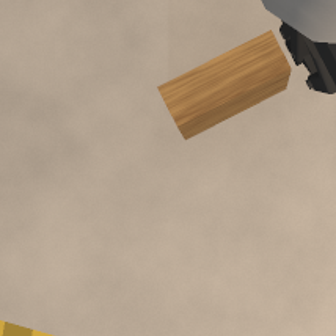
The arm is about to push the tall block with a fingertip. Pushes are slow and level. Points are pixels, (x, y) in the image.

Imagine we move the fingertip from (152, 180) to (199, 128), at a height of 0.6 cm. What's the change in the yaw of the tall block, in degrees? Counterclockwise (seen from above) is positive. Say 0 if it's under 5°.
0
